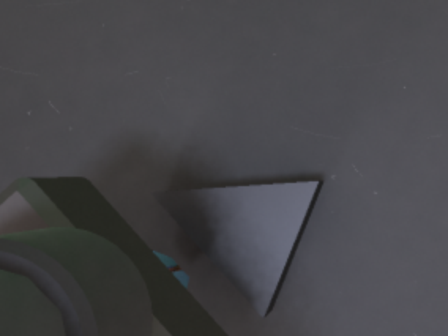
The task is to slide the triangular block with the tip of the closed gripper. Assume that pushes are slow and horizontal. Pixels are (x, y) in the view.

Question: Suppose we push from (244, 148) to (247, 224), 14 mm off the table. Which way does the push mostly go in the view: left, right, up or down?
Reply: down

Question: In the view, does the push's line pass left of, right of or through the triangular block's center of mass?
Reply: Through it

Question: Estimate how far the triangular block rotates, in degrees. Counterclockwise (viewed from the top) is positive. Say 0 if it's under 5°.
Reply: 0
